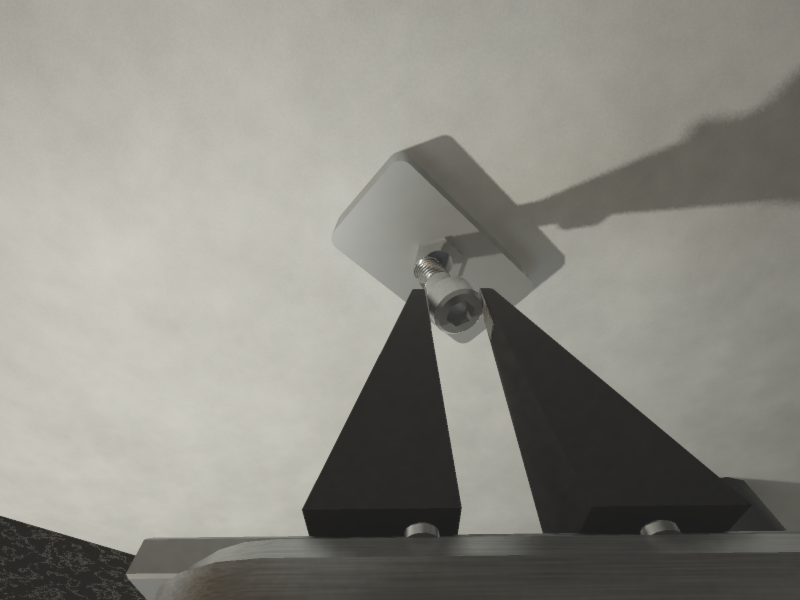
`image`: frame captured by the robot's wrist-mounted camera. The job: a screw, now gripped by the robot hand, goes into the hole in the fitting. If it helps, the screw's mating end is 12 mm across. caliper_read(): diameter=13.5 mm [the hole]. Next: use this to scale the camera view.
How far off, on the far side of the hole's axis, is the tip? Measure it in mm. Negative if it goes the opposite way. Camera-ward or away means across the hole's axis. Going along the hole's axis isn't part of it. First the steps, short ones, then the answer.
Tip at (426, 268), hole at (437, 264)
Gap along the axis ≈ 10.6 mm
Pushed straight in, it lands at (424, 258)
Its miss has a component of 8.5 px toward the camera
Scale that way ≈ 2.01 px/mm
Offset = 8.5 / 2.01 = 4.2 mm
Answer: -4.2
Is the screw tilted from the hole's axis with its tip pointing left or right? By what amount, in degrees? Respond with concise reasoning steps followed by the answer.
Tip at (426, 268)
30 mm back along its center line: (454, 305)
If it were straight, that would be at (432, 306)
The difference has a component of 21.9 px right
At about 2.83 px/mm, that's 21.9 / 2.83 = 7.7 mm
Its back end leans asin(7.7 / 30) = 15° that way, so its tip points left
Answer: left, 15°
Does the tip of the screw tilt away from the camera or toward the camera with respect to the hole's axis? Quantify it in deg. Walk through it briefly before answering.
Tip at (426, 268)
30 mm back along its center line: (454, 305)
If it were straight, that would be at (432, 306)
The difference has a component of 4.8 px away from the camera
At about 2.36 px/mm, that's 4.8 / 2.36 = 2.0 mm
Its back end leans asin(2.0 / 30) = 4° that way, so its tip points toward the camera
Answer: toward, 4°
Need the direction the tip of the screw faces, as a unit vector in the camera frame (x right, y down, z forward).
[-0.27, -0.51, 0.82]
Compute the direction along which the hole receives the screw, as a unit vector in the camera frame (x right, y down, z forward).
[-0.01, -0.52, 0.85]
